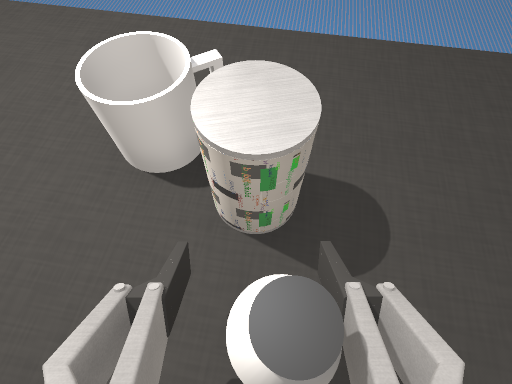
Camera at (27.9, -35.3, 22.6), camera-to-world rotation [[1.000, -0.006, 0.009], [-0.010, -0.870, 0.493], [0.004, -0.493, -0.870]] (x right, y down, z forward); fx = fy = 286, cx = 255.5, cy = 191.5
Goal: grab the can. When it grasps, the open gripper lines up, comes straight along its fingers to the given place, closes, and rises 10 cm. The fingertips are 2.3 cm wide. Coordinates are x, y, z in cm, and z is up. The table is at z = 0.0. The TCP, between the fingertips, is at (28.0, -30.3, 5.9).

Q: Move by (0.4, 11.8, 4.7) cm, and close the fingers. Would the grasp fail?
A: Yes.

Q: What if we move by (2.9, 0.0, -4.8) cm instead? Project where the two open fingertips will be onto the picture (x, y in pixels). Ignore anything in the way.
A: (242, 276) and (345, 276)

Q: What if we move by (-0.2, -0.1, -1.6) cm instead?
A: (191, 267) and (310, 267)

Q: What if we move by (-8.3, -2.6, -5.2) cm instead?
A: (81, 317) and (191, 316)

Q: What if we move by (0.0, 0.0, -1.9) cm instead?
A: (195, 266) and (313, 265)

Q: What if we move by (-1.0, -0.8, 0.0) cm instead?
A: (170, 272) and (302, 271)

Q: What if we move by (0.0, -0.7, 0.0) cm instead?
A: (188, 269) and (320, 268)

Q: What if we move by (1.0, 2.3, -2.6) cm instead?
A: (213, 237) and (321, 236)
